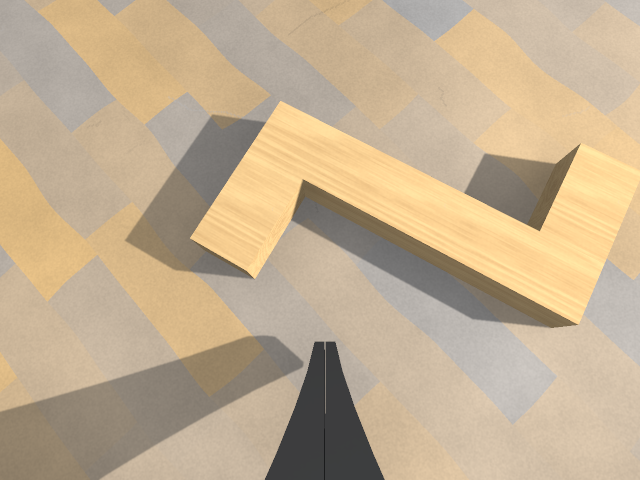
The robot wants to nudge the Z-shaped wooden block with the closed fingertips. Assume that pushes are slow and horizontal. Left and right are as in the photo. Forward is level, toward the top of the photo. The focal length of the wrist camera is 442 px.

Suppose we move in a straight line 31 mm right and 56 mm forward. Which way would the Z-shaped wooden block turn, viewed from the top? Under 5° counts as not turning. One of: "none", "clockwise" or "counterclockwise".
clockwise
